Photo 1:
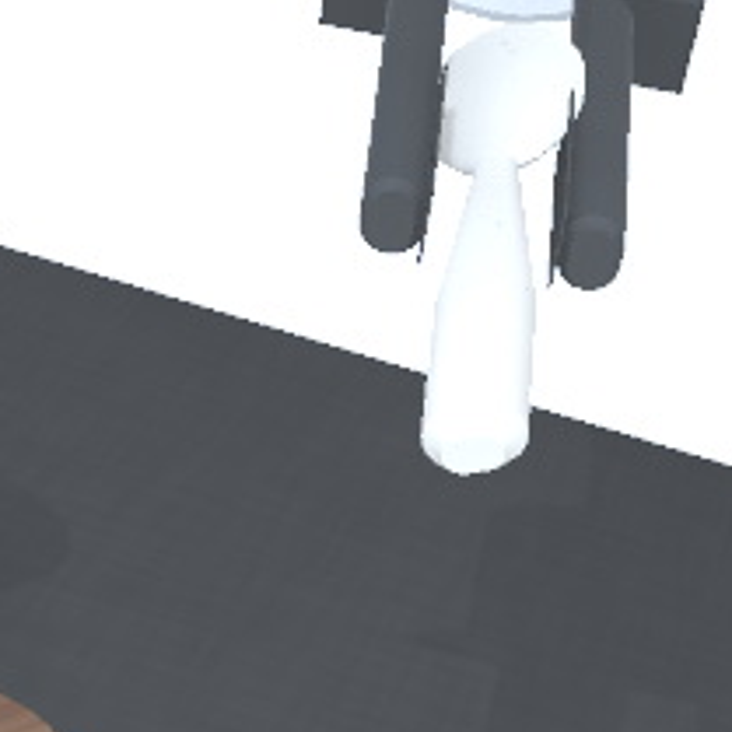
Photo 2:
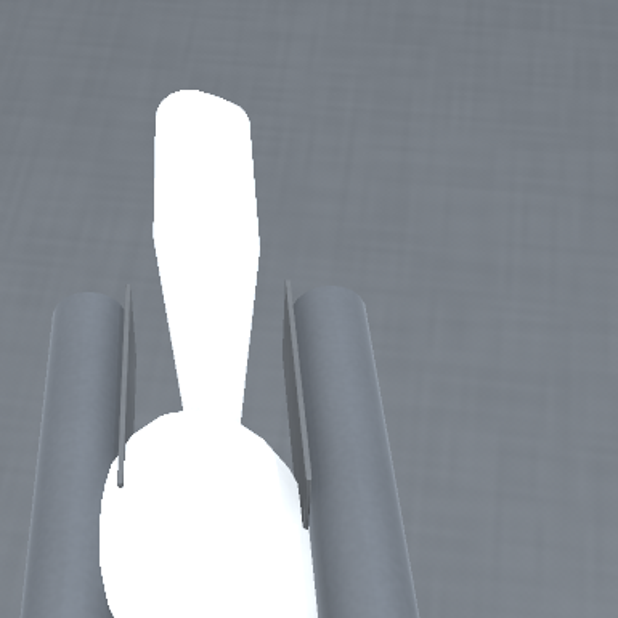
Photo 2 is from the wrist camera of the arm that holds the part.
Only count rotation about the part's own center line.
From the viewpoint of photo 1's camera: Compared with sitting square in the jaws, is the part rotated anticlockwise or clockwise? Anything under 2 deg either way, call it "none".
anticlockwise
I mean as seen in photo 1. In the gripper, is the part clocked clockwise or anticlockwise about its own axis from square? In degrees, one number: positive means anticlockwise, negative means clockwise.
22
